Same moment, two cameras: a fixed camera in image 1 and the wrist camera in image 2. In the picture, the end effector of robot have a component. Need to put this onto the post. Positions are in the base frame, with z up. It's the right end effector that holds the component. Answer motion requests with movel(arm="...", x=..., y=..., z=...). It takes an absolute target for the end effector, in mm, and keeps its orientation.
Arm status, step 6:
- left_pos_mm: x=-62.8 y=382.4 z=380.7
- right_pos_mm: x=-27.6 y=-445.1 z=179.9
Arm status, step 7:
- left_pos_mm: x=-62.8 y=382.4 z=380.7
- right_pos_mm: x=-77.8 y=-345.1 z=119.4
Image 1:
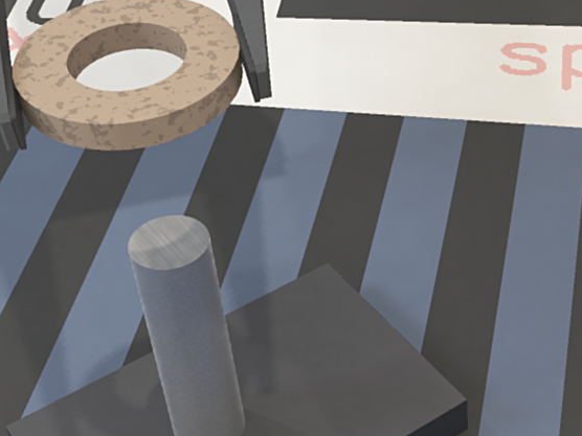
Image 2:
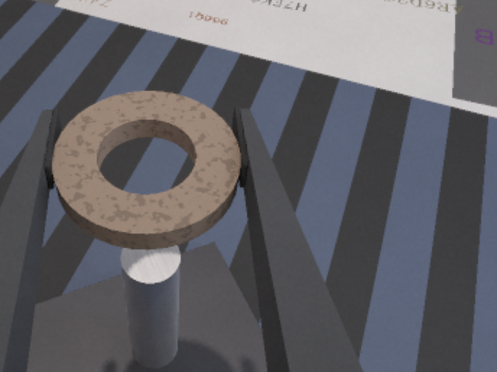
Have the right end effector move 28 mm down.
movel(arm="right", x=-77.8, y=-345.1, z=91.4)
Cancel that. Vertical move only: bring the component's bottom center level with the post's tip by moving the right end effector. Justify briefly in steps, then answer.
Now at x=-77.8 y=-345.1 z=119.4
Move by x=0.0 y=0.0 z=-41.4
x: -77.8 + 0.0 = -77.8
y: -345.1 + 0.0 = -345.1
z: 119.4 - 41.4 = 78.0
Answer: movel(arm="right", x=-77.8, y=-345.1, z=78.0)
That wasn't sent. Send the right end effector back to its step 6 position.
movel(arm="right", x=-27.6, y=-445.1, z=179.9)
